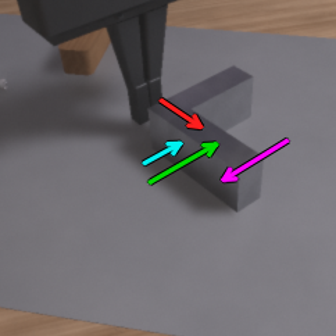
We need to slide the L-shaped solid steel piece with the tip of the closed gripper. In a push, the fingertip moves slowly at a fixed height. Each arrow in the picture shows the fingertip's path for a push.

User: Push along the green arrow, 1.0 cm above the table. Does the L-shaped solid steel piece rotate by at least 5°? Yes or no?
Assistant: Yes
